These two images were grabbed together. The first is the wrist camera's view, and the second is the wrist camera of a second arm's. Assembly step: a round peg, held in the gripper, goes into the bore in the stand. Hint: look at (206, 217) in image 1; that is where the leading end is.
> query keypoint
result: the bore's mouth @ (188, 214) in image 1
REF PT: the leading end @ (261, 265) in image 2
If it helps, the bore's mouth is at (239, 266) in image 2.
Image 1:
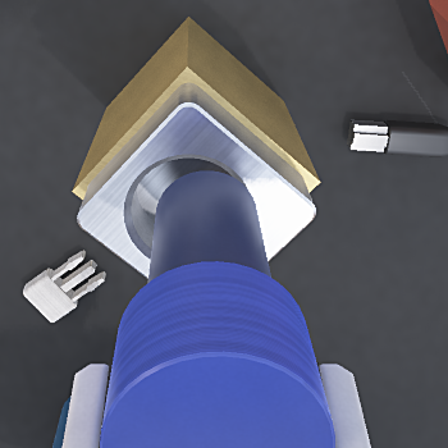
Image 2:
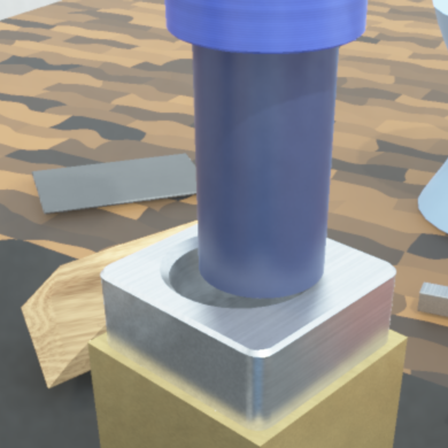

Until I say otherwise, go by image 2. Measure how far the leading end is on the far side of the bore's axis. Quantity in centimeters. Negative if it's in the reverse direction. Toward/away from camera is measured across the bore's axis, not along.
-0.07
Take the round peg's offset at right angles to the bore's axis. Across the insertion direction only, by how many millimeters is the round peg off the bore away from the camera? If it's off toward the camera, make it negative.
-0.7 mm
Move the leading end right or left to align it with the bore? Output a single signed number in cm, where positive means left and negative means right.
0.51
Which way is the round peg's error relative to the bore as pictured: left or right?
Right
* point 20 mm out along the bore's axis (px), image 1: (188, 251)
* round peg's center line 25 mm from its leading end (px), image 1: (208, 266)
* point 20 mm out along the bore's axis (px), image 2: (239, 186)
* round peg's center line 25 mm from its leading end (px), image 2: (263, 163)
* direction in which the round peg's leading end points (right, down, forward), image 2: [-0.01, 0.82, 0.57]
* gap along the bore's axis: 0.06 cm
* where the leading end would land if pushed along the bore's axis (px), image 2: (261, 267)
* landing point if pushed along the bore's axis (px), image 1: (206, 216)
